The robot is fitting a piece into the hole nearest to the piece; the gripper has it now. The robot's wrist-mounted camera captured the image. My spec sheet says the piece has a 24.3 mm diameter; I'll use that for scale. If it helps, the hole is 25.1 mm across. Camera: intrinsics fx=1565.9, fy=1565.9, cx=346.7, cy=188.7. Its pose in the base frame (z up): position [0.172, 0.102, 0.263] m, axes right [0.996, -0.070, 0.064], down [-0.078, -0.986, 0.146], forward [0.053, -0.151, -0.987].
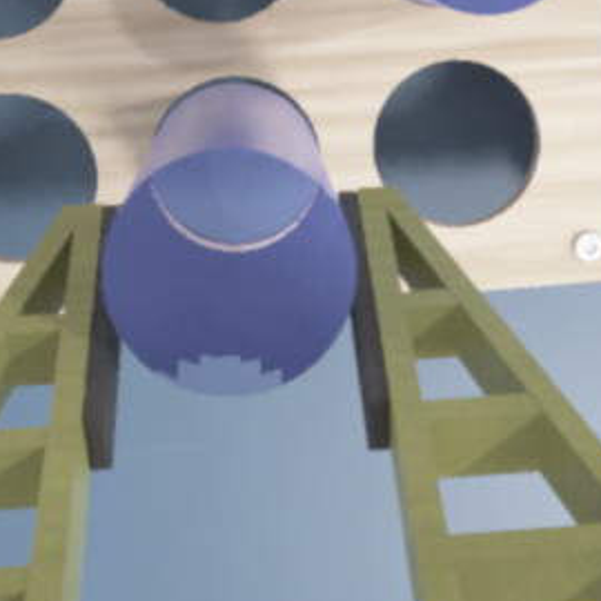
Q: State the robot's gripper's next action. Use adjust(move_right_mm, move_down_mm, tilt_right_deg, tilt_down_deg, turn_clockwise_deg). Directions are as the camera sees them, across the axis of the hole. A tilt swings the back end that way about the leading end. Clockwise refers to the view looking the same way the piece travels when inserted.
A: adjust(0.1, -0.3, 0, 0, 0)
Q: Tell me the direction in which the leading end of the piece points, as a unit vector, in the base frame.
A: [0.00, 0.00, -1.00]
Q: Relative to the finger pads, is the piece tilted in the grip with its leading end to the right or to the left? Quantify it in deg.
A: 0°
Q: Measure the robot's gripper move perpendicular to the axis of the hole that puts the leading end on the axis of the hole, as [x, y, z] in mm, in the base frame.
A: [0.1, 0.3, 0.0]
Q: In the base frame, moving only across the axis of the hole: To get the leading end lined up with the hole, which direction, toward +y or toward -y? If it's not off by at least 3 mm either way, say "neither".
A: neither
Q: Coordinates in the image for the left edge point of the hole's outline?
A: (149, 162)
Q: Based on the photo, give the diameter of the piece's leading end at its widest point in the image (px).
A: 152
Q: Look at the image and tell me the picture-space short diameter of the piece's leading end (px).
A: 149
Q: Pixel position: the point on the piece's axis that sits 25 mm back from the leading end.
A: (234, 192)
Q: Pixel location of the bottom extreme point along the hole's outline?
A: (236, 245)
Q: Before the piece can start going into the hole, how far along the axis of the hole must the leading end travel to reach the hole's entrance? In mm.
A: Unclear when looking along the axis: about 0 to 17 mm. A side view would settle it.
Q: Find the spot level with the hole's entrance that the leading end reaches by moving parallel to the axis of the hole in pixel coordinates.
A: (235, 163)
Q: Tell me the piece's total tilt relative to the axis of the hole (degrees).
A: 0
